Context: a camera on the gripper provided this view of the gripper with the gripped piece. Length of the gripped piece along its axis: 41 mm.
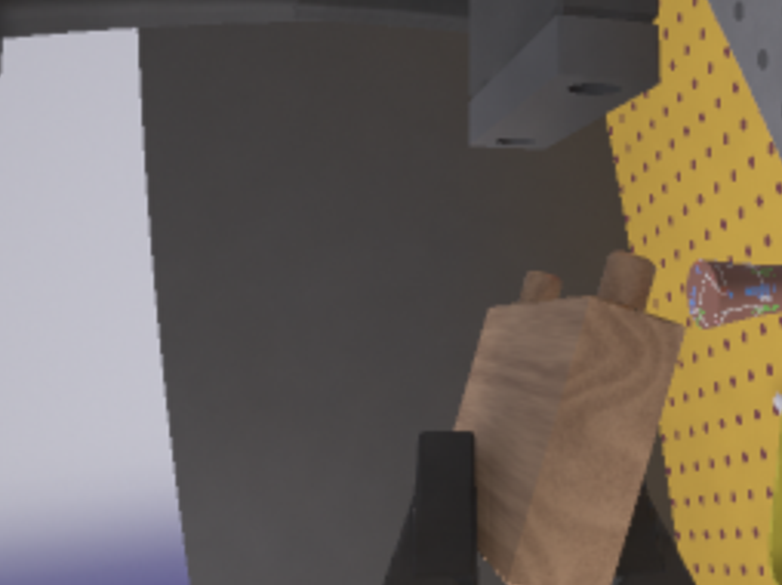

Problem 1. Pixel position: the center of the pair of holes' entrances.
(549, 118)
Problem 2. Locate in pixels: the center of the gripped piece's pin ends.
(583, 267)
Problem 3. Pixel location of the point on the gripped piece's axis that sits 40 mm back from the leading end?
(505, 538)
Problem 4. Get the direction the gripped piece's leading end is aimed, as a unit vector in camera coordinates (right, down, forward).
[0.28, -0.96, -0.07]
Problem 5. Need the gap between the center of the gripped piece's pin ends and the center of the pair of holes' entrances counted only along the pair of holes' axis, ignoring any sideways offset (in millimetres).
23.1 mm
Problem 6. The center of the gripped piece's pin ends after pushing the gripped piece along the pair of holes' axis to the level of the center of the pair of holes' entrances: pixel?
(583, 106)
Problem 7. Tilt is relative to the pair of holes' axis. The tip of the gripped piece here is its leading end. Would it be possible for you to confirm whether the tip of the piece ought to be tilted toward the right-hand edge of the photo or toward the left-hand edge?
It ought to be tilted toward the left-hand edge.
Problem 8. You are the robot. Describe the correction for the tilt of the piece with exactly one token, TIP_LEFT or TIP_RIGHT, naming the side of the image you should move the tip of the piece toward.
TIP_LEFT
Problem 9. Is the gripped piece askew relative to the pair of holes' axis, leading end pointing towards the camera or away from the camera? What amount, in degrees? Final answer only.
away, 5°
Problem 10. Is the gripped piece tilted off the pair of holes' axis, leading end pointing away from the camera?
yes
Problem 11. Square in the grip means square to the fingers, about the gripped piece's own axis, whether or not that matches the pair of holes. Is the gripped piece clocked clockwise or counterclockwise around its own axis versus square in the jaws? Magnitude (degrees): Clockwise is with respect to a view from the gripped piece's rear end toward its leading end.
clockwise, 10°
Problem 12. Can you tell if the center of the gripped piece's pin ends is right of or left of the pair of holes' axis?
right
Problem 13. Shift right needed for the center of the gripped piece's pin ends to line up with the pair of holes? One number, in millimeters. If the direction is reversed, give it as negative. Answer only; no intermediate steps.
-4.9
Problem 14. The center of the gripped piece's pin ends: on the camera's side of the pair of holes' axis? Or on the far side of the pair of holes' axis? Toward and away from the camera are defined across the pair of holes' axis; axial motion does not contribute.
camera's side
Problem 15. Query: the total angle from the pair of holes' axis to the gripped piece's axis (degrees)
16°
